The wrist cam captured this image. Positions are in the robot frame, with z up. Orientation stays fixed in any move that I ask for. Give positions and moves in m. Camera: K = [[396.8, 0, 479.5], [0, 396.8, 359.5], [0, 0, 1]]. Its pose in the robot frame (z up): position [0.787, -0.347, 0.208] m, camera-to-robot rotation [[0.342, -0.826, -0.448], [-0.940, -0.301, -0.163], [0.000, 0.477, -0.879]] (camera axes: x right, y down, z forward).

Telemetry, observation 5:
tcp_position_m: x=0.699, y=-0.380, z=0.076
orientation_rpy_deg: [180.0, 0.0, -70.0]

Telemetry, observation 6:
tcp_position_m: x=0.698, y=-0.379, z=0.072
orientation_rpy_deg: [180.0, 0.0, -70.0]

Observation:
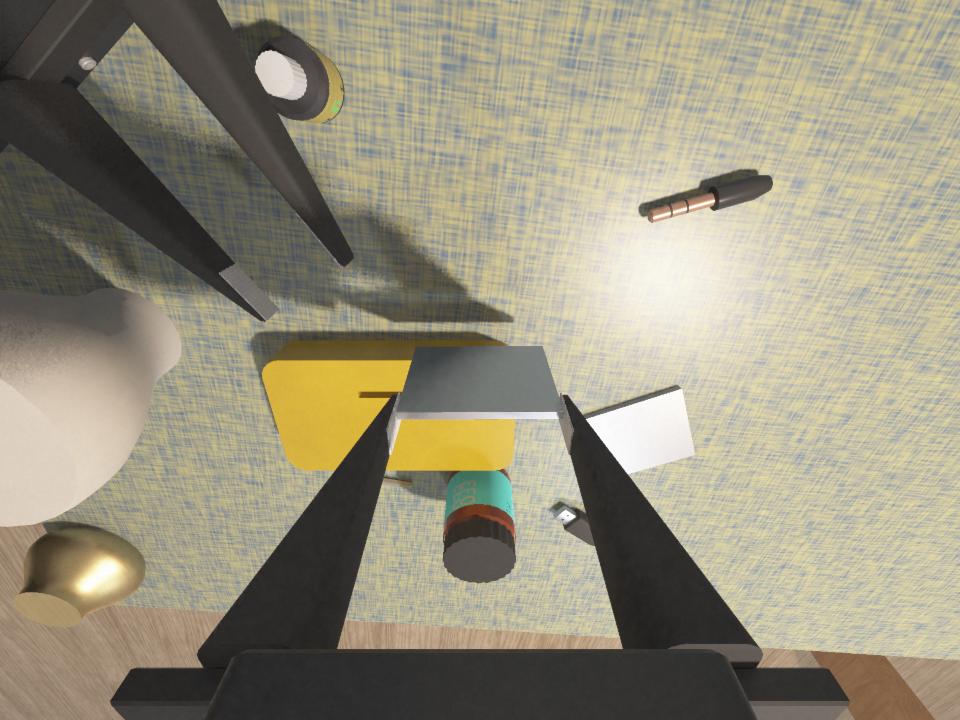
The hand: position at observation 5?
x=0.699, y=-0.380, z=0.076
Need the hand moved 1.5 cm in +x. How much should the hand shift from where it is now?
x=0.015, y=0.000, z=0.000
